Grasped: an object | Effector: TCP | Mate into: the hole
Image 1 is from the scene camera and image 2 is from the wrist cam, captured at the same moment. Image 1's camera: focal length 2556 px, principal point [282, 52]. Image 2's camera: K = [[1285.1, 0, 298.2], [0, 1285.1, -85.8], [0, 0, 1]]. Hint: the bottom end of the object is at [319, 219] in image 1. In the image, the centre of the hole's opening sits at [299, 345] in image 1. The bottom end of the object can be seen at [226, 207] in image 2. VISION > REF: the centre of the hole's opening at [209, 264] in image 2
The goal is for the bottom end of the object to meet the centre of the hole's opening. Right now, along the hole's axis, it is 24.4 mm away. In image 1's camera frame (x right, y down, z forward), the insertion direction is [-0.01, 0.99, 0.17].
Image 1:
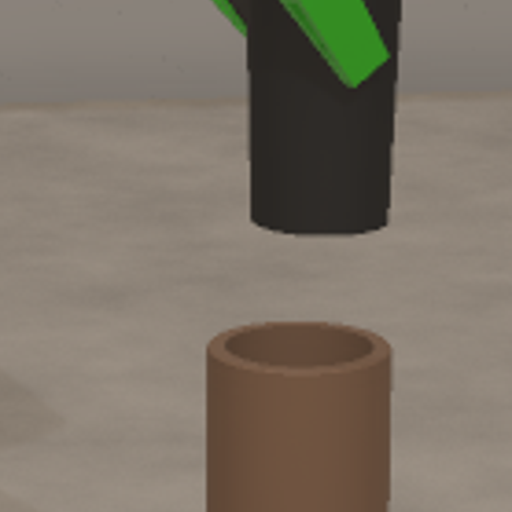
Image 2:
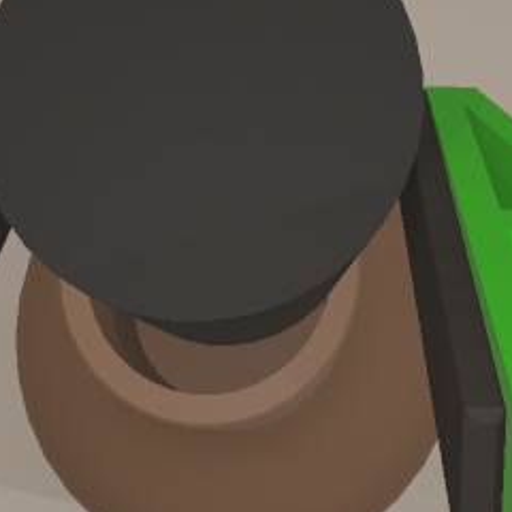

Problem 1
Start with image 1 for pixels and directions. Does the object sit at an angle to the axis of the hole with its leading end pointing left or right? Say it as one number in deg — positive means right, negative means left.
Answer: -0.4
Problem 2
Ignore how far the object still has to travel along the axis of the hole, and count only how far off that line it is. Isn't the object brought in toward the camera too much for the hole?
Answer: Yes
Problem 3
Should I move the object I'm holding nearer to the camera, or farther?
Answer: I should move it farther.
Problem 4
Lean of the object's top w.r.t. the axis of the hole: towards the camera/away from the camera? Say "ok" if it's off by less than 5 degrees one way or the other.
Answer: ok
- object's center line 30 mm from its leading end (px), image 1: [322, 58]
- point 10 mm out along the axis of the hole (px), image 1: [299, 293]
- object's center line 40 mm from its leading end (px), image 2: [204, 106]
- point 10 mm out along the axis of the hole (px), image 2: [203, 252]
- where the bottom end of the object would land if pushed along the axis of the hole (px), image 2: [237, 243]
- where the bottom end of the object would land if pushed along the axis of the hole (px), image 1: [318, 348]
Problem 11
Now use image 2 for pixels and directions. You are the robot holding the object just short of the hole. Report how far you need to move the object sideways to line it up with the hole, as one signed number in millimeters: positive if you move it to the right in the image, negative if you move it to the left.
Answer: -3.1 mm
